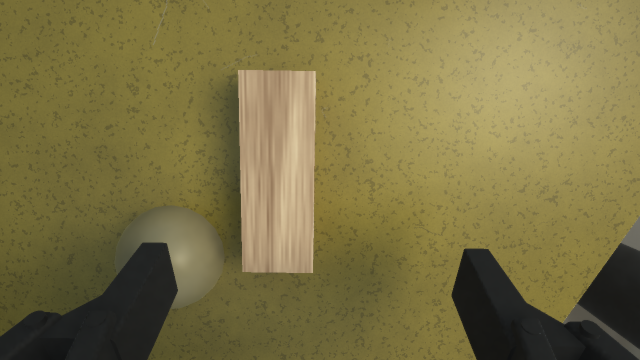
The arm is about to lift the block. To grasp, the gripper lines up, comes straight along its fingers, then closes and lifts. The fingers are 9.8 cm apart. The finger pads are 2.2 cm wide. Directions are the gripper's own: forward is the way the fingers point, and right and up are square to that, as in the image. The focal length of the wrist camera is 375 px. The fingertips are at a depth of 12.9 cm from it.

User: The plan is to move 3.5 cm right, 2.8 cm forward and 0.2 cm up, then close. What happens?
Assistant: A finger hits the block on the way in.

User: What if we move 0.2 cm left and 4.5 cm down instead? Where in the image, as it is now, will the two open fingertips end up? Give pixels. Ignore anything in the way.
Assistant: [187, 351] and [430, 355]

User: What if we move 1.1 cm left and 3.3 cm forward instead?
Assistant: [172, 212] and [405, 217]

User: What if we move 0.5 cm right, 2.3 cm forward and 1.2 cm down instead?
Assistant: [210, 250] and [446, 255]

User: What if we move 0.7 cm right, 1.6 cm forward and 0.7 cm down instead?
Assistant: [209, 252] and [459, 257]

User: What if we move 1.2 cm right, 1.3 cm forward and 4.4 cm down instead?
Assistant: [229, 322] and [455, 326]
